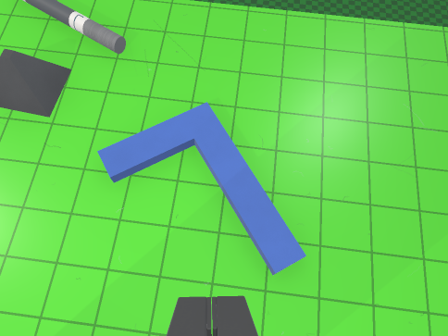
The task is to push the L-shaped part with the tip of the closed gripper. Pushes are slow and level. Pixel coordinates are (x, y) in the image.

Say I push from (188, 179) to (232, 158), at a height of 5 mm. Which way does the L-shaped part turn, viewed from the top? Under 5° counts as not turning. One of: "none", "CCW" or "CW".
none
